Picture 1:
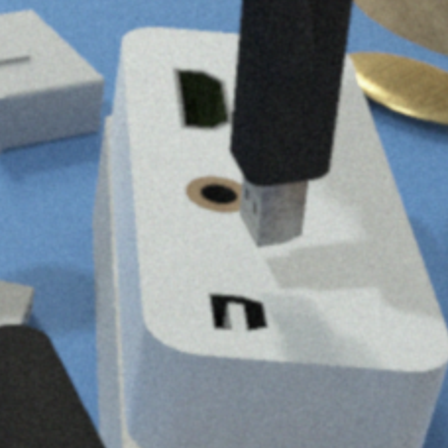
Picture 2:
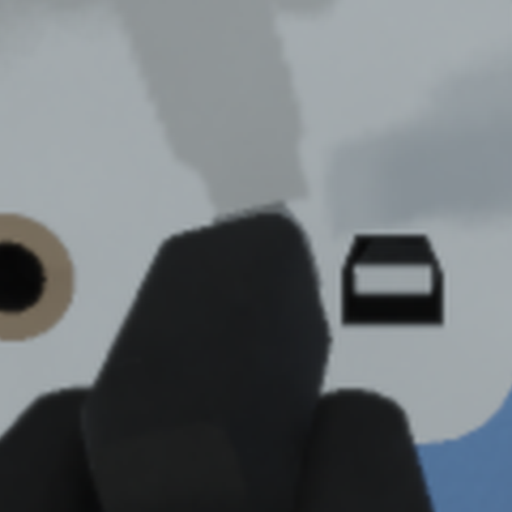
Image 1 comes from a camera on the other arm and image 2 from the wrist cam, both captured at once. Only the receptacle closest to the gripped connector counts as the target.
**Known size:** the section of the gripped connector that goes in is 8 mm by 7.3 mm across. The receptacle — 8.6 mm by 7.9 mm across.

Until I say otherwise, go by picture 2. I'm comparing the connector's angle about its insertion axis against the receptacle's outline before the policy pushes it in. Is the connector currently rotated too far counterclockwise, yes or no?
Yes.
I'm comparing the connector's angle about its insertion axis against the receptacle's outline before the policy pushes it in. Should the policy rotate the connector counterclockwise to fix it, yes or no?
No.
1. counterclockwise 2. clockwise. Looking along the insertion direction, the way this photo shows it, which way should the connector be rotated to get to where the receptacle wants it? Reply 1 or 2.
2
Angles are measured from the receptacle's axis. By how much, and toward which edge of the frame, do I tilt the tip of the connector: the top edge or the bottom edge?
5.8° toward the bottom edge
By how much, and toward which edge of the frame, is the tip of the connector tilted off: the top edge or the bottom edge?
5.8° toward the top edge
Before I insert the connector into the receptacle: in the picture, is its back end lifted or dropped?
Dropped
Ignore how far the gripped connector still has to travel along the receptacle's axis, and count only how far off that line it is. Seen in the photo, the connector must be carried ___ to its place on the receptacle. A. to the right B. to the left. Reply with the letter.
A
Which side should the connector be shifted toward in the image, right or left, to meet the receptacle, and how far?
Right, 9 mm
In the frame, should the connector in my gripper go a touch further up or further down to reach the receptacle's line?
down
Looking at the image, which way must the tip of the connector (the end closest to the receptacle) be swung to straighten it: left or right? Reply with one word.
right
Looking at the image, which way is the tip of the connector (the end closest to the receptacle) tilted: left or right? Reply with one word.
left
